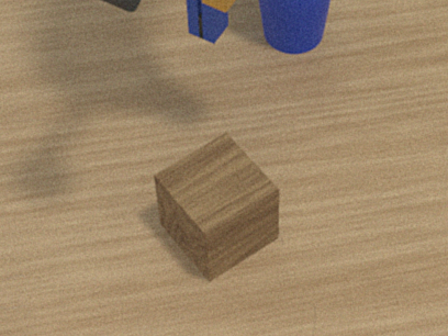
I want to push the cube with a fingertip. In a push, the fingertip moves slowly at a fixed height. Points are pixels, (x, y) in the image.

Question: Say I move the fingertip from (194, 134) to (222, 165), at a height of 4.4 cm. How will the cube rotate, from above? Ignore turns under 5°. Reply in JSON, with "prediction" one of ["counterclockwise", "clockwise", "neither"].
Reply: {"prediction": "clockwise"}
